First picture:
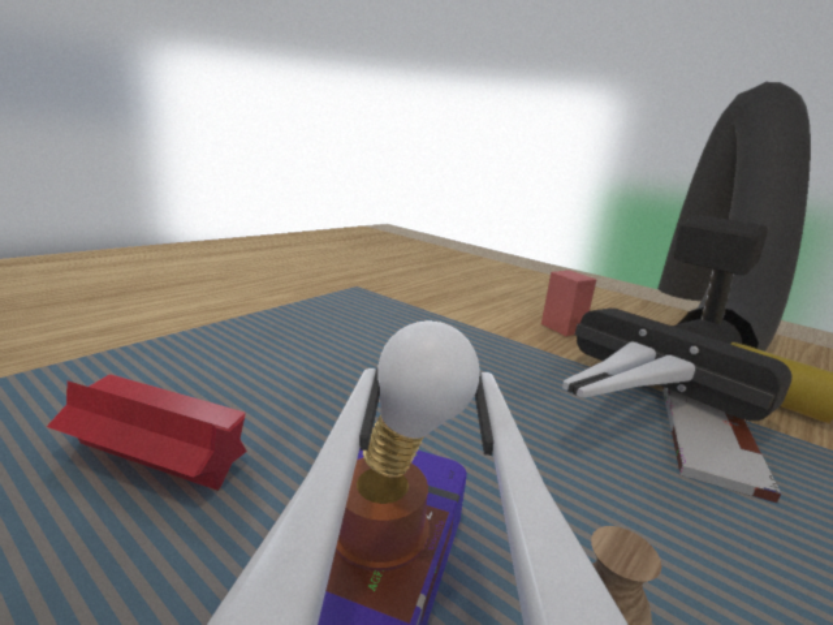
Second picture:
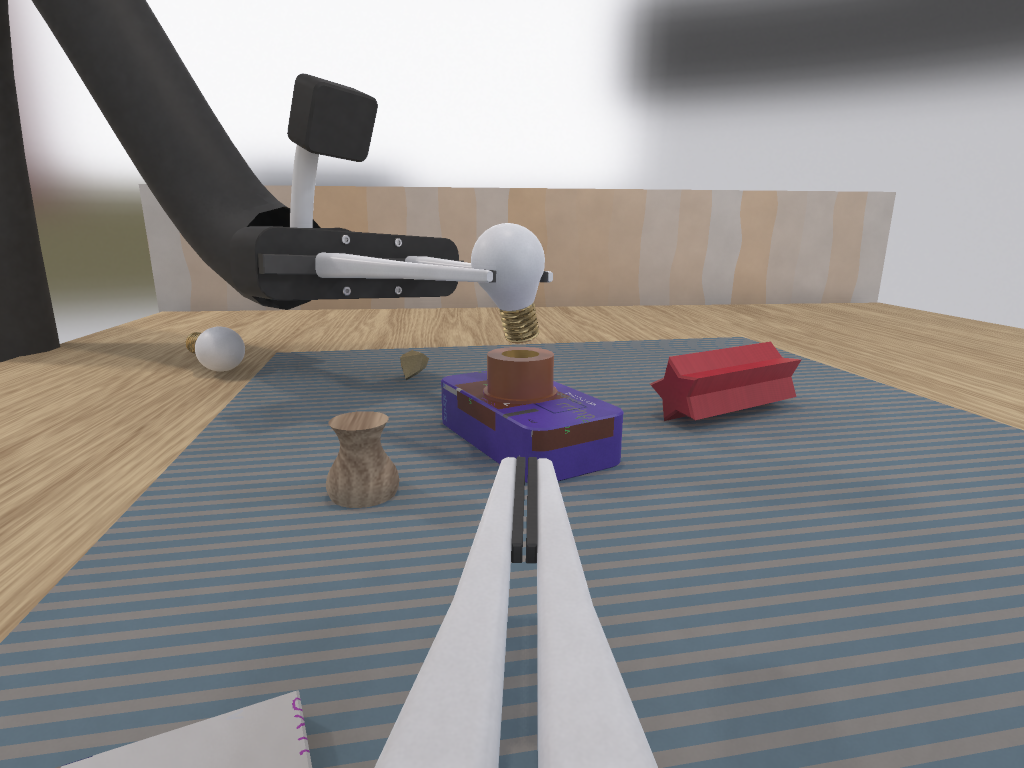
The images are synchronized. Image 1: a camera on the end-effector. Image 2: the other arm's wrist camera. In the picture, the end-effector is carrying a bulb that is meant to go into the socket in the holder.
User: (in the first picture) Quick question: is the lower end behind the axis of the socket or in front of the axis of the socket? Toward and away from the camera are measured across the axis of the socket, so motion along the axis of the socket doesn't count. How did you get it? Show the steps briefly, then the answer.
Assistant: The first picture: lower end at (384, 460), socket at (382, 484)
The second picture: lower end at (522, 335), socket at (520, 353)
Let g be the gap along the axis, d the offset away from the first picture's camera, and s the offset to the right in the first picture
s ≈ 0.1 mm
In the first picture it looks 7.6 mm out along the axis: 0.75 g + 0.66 d = 7.6
In the second picture it looks 8.7 mm out along the axis: 0.98 g - 0.14 d - 0.17 s = 8.7
Solving: g = 9.1 mm, d = 1.2 mm
So: Behind

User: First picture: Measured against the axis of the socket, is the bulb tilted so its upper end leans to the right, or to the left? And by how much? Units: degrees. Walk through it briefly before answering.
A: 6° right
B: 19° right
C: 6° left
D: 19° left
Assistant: Lower end at (384, 460)
50 mm back along its center line: (445, 336)
If it were straight, that would be at (394, 326)
The difference has a component of 52.5 px to the right
At about 3.22 px/mm, that's 52.5 / 3.22 = 16.3 mm
Its upper end leans asin(16.3 / 50) = 19° that way, so its lower end points to the left
So: B
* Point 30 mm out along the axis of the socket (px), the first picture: (387, 410)
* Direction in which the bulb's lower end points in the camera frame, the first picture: [-0.40, 0.87, 0.28]
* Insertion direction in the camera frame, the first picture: [-0.08, 0.93, 0.35]
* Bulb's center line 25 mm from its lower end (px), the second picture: (512, 286)
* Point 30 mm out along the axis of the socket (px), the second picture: (521, 290)
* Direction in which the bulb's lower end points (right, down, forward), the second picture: [0.18, 0.84, 0.51]
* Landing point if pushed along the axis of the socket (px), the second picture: (522, 354)
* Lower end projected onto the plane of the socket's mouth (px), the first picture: (383, 482)
